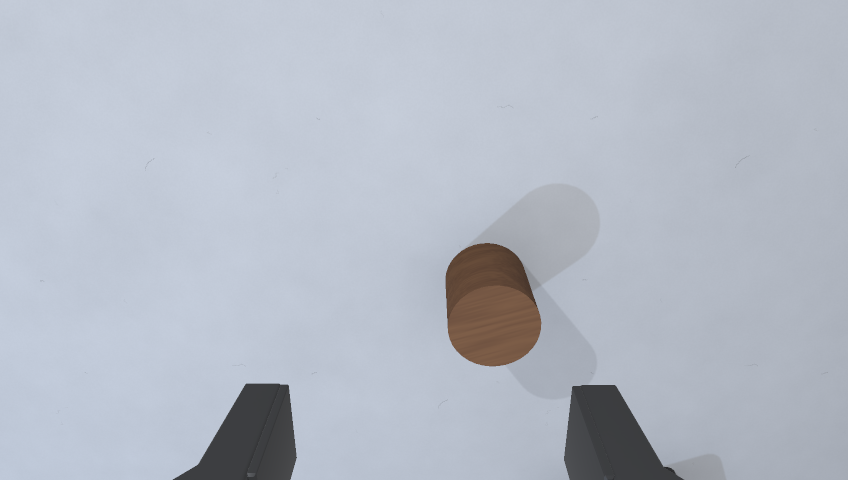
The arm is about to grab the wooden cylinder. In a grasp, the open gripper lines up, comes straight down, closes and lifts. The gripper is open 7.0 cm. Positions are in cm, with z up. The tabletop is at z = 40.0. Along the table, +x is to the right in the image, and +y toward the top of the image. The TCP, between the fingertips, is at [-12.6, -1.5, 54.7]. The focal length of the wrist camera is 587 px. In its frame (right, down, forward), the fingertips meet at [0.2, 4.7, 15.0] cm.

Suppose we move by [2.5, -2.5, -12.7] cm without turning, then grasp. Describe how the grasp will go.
It's held firmly, and lifts cleanly.

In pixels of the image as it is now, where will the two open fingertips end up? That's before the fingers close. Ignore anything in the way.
[408, 284] and [557, 284]

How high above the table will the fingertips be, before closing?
2.0 cm

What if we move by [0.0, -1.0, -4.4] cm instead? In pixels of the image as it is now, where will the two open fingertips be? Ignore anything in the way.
[324, 357] and [536, 358]

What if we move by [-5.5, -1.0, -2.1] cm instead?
[126, 399] and [362, 401]
